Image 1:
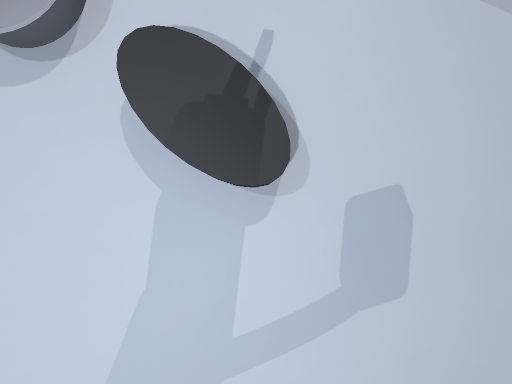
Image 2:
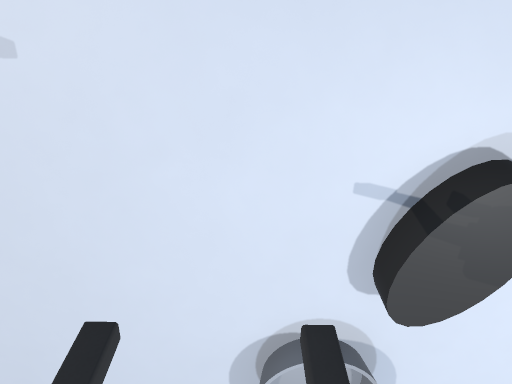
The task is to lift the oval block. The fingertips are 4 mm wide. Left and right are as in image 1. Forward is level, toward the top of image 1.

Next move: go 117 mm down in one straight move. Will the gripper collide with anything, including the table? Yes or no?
No
